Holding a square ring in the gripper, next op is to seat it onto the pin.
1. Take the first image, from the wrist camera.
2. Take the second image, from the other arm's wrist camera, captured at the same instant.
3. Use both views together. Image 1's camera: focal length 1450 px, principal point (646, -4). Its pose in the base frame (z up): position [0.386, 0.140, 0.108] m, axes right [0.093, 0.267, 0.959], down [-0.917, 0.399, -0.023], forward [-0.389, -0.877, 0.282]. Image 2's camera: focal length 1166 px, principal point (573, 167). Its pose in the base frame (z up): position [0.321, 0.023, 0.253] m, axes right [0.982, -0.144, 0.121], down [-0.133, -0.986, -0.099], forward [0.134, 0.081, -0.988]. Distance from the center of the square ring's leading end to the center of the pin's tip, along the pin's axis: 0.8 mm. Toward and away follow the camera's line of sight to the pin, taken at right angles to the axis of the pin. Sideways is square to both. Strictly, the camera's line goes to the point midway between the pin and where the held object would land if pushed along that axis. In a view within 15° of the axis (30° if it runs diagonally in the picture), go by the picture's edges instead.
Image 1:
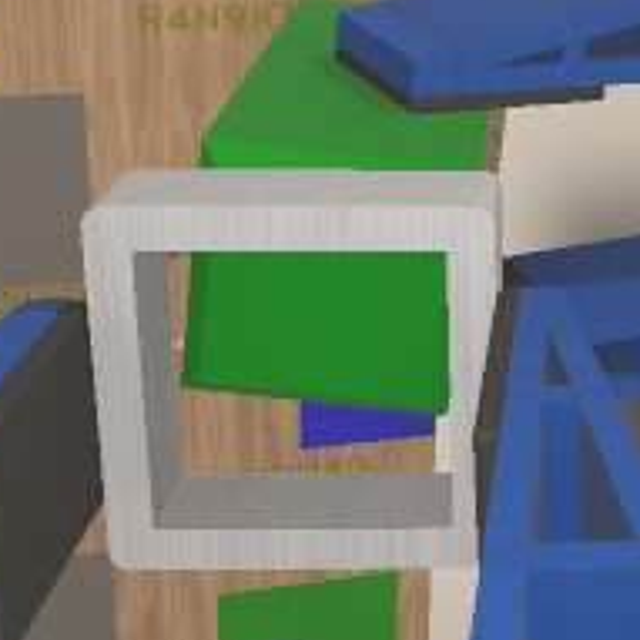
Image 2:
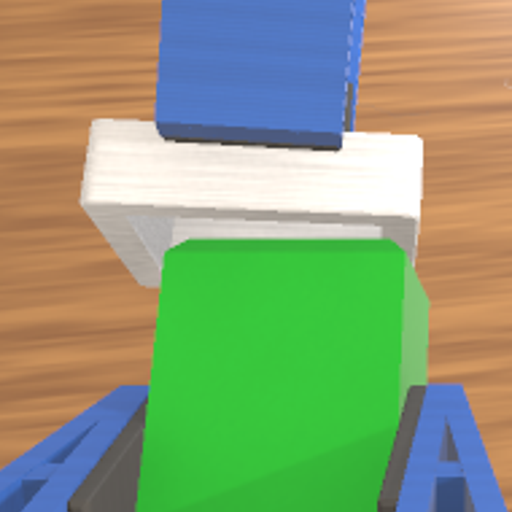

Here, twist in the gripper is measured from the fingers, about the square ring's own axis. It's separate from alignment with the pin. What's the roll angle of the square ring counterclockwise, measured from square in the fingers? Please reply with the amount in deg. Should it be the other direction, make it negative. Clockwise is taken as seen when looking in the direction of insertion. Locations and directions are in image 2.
-1

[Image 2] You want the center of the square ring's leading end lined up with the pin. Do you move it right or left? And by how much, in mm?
4.9 mm right

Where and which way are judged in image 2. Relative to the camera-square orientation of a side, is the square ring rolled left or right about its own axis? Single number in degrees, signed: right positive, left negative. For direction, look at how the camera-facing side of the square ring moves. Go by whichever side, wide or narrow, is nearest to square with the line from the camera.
-6

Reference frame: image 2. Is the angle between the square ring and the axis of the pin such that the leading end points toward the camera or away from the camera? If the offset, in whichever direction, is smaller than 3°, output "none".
none

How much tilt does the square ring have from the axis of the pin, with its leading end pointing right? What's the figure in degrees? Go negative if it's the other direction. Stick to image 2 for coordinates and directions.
0

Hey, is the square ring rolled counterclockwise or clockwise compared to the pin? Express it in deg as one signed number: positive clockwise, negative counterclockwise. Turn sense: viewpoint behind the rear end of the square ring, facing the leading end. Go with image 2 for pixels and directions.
-8
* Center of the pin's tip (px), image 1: (325, 289)
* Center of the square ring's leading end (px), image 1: (317, 344)
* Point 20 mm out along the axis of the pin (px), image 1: (285, 402)
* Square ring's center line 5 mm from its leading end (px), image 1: (306, 371)
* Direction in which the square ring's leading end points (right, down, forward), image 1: [-0.03, -0.23, 0.97]
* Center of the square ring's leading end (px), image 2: (266, 255)
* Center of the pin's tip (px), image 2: (309, 262)
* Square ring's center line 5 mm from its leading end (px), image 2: (270, 213)
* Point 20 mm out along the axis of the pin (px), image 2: (321, 99)
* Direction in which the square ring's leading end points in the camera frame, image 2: [0.01, 0.94, -0.35]
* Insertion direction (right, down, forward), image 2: [0.01, 0.95, -0.32]
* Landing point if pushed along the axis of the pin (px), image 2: (265, 262)
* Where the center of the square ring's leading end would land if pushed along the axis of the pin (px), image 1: (318, 340)
